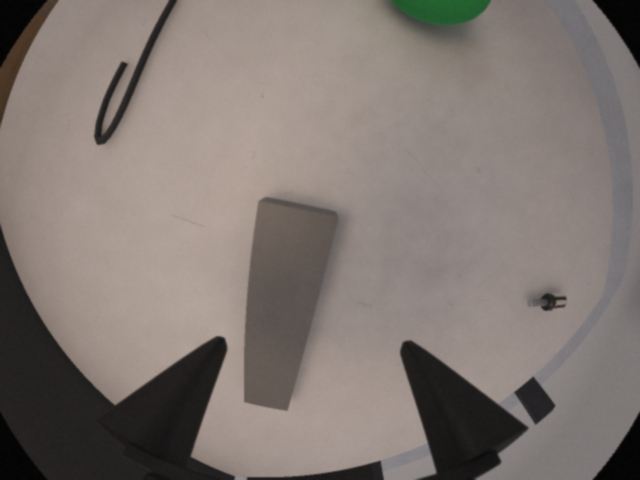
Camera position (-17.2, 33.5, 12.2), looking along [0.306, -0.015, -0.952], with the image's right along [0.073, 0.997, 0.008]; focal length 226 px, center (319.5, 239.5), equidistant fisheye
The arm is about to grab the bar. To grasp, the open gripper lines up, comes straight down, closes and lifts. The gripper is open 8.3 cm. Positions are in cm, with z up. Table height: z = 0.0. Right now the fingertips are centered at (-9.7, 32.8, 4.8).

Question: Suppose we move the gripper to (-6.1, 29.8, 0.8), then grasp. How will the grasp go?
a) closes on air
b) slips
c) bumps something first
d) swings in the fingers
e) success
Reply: e
